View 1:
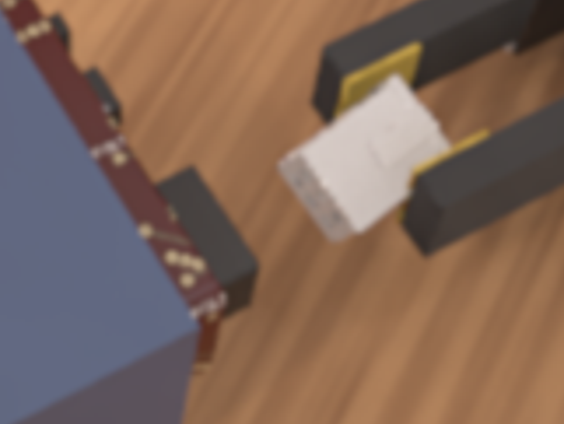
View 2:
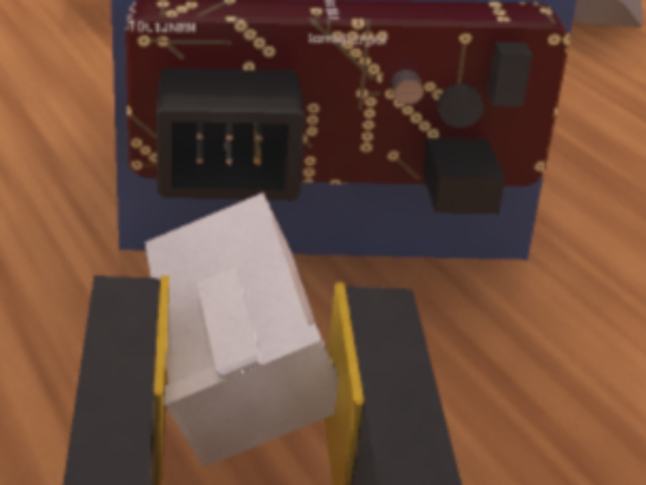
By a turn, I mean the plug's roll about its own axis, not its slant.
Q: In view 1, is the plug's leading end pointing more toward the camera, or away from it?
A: toward
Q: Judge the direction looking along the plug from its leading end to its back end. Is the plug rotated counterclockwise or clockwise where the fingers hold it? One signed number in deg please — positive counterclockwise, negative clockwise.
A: -23
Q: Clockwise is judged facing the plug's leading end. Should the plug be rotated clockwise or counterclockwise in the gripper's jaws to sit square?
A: counterclockwise
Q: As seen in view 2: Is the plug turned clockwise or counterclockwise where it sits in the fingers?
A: counterclockwise
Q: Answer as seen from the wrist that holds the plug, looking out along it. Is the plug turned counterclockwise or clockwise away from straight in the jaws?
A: counterclockwise
